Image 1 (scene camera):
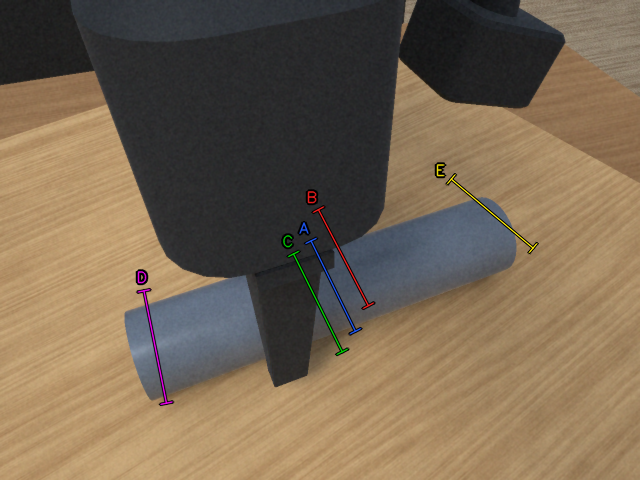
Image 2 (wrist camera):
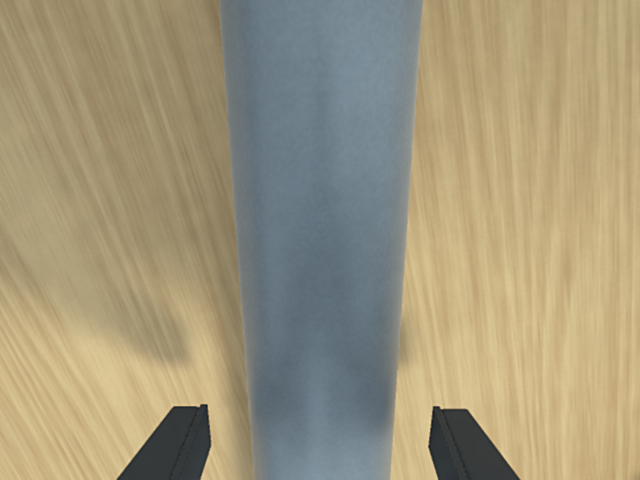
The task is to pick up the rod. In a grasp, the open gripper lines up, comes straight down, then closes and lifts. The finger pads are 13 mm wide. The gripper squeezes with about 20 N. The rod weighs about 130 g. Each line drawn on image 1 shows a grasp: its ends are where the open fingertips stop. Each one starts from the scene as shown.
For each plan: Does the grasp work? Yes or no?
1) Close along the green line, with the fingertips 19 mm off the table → Yes
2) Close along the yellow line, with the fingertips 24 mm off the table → No
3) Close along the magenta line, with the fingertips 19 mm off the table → Yes
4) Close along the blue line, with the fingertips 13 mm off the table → Yes
